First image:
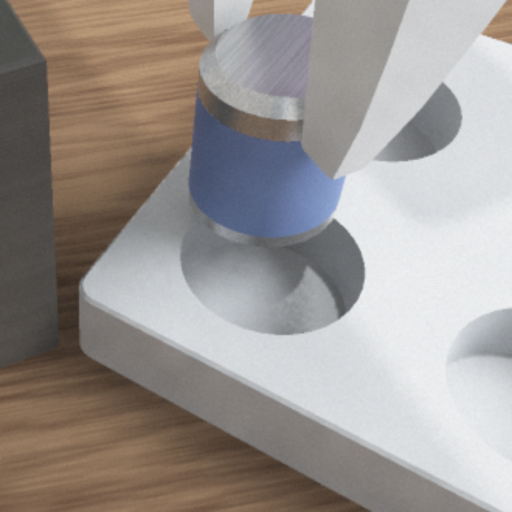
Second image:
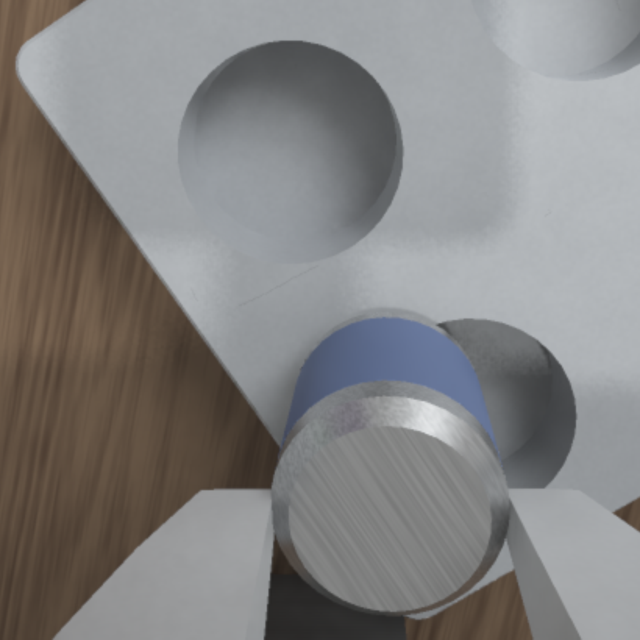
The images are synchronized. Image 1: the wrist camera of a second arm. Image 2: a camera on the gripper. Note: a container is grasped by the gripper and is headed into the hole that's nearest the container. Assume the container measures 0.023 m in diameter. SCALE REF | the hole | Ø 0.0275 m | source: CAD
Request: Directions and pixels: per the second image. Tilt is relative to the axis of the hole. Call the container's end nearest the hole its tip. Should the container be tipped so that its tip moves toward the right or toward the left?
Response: Its tip should move toward the left.

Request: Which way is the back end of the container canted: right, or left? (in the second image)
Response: It's canted left.

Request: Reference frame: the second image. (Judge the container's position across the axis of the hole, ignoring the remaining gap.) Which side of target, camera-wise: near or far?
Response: Near.

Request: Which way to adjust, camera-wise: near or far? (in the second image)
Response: Far.

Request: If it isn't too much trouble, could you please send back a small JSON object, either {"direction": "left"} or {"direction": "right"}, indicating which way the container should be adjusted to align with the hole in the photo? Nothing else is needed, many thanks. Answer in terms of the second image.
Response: {"direction": "right"}

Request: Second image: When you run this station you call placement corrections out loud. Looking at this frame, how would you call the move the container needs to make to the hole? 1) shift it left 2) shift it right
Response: 2

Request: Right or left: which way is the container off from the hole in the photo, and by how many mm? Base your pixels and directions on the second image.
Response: Left, 9.2 mm
